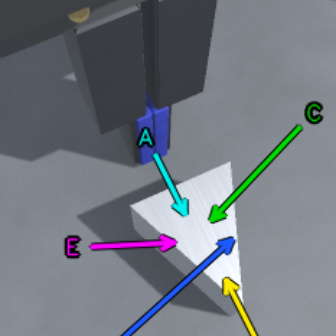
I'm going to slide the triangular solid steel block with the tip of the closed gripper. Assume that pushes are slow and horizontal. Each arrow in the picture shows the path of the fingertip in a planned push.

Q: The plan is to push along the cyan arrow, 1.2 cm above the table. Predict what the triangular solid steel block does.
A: It slides along with almost no turn.
